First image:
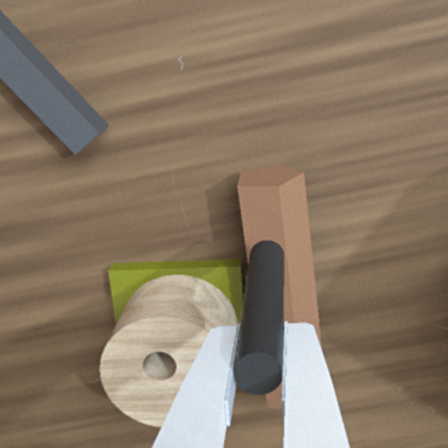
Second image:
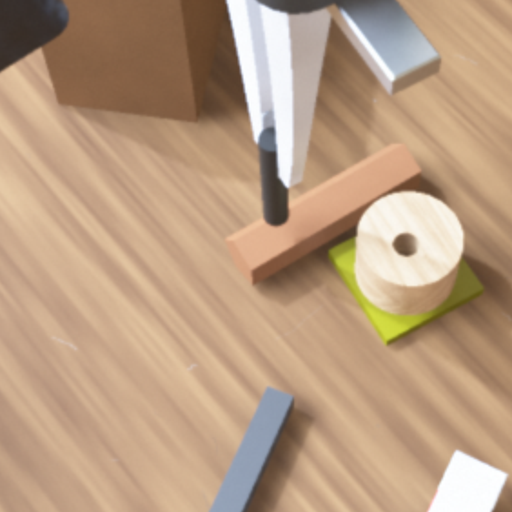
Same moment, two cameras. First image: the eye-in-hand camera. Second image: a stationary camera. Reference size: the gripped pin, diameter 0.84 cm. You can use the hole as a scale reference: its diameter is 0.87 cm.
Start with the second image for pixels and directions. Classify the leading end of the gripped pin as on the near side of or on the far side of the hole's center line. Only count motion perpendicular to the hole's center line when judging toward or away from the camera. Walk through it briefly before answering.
The second image: tip at (276, 215), hole at (406, 244)
The first image: tip at (267, 256), hole at (159, 366)
Let g be the gap along the axis, d the offset away from the second image's camera, and s the offset to the right in the second image
s ≈ -41.6 mm
In the second image it looks 3.4 mm out along the axis: 0.48 g + 0.87 d + 0.1 s = 3.4
In the first image it looks 16.1 mm across the axis (right is positive): 0.98 d - 0.2 s = 16.1
Solving: g = 1.4 mm, d = 7.9 mm
=> Far side

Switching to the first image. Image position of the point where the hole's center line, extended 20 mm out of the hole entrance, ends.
(141, 422)

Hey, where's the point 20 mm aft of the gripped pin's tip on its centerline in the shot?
(263, 299)

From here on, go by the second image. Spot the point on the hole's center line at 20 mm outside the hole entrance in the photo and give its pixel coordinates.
(410, 212)

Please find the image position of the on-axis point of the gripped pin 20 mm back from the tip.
(274, 182)

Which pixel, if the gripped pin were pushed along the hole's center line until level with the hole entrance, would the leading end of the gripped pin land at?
(276, 216)

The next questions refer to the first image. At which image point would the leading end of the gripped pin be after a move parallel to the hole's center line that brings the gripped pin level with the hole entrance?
(267, 254)

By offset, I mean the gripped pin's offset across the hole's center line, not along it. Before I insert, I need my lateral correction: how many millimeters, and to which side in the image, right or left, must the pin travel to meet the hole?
19.9 mm, left
